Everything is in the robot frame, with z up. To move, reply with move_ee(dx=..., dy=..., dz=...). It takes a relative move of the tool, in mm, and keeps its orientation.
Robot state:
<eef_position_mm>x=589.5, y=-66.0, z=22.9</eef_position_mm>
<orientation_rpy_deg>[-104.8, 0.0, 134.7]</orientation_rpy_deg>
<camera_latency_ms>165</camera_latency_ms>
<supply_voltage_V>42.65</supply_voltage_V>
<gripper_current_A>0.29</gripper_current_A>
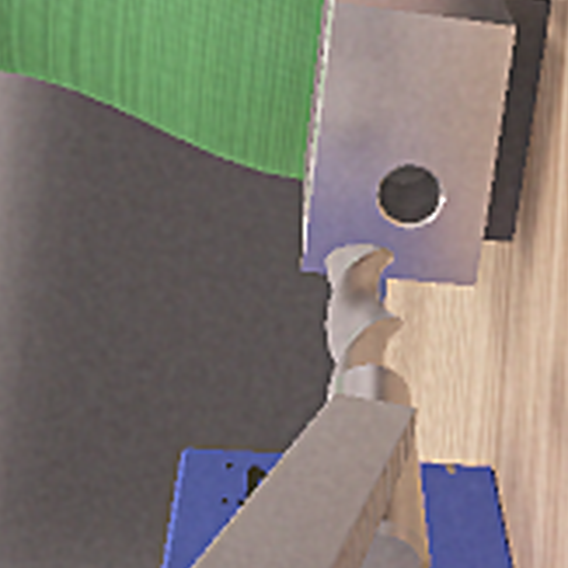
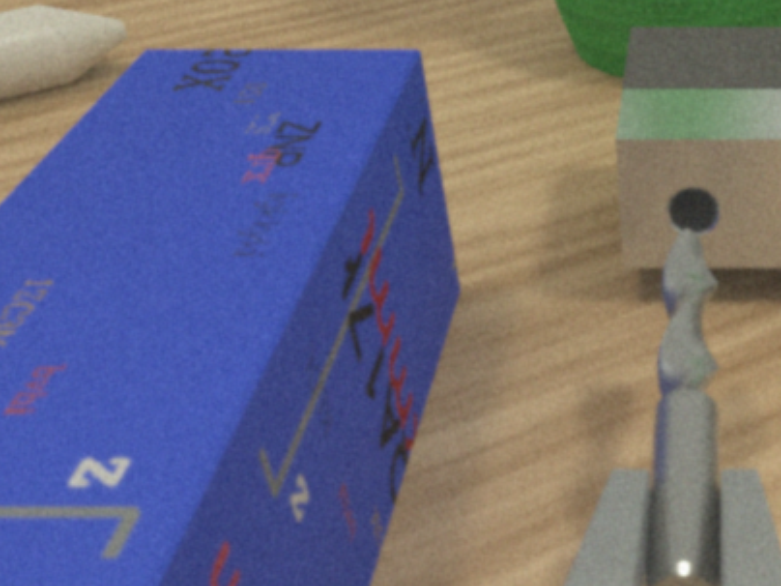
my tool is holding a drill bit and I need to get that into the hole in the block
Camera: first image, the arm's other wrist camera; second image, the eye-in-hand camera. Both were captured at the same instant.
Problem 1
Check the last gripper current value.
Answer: 0.29 A
